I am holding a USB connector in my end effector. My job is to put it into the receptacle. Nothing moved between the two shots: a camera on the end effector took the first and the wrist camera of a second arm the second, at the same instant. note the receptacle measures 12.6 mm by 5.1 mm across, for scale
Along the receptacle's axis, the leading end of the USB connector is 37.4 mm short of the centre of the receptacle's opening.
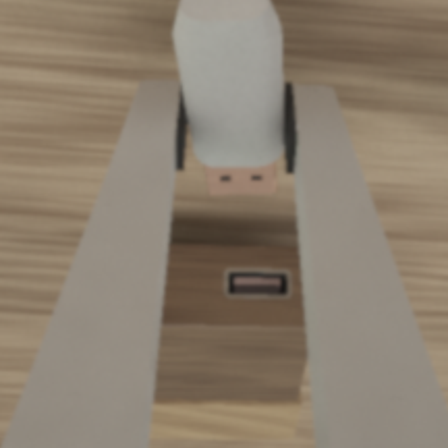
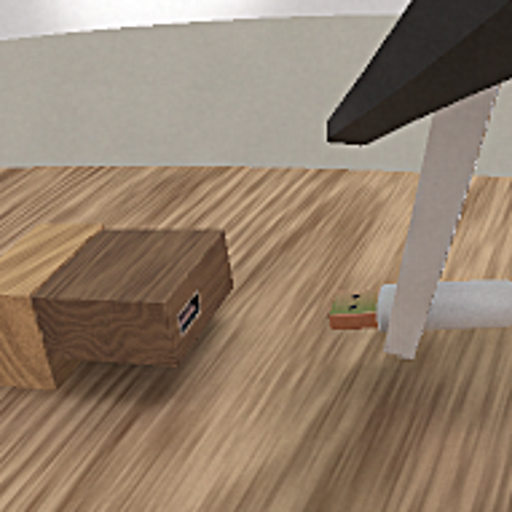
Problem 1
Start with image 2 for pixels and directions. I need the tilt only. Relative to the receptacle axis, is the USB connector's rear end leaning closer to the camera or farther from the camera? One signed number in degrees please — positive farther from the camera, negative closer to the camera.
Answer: 3.0
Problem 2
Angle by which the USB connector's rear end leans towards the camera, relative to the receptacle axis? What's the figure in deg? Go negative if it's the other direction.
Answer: -3.0
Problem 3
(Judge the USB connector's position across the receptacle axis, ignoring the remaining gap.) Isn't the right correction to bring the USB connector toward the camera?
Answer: Yes
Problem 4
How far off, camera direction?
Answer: 4.1 mm too far from the camera.
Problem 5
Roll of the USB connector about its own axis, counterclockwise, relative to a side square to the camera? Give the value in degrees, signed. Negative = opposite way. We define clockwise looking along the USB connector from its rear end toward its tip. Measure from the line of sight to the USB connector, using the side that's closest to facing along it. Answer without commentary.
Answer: 29.7
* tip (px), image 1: (242, 183)
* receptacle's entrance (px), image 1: (257, 283)
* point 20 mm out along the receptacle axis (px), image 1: (263, 234)
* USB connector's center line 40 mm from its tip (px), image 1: (227, 38)
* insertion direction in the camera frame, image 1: [-0.06, 0.68, 0.73]
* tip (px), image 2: (333, 310)
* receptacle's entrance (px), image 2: (189, 313)
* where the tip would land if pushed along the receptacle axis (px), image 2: (196, 304)
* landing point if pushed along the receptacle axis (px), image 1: (235, 282)
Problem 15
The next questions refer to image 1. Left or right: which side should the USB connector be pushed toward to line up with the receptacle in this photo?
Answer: right
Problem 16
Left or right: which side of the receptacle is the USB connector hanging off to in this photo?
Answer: left
